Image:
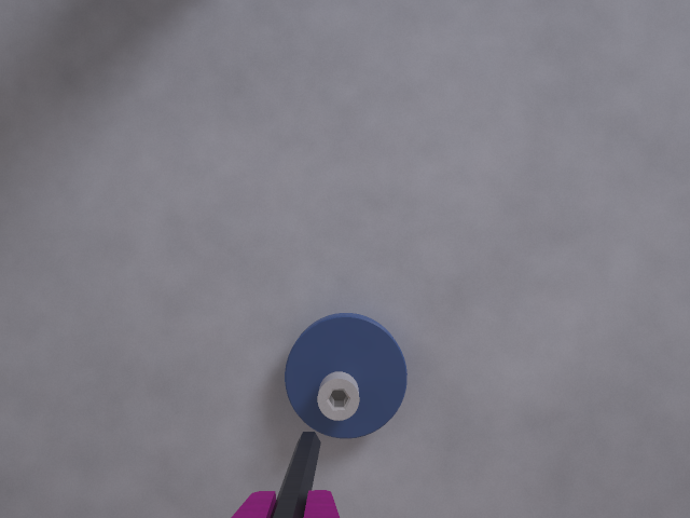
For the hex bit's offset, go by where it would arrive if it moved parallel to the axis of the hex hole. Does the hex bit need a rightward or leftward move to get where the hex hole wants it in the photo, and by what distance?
Rightward, 9.6 mm
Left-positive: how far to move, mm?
-9.6 mm
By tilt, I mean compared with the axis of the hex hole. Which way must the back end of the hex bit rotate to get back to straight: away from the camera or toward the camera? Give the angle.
Away from the camera, 5.4°
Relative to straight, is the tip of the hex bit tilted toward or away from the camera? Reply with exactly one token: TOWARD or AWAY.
AWAY
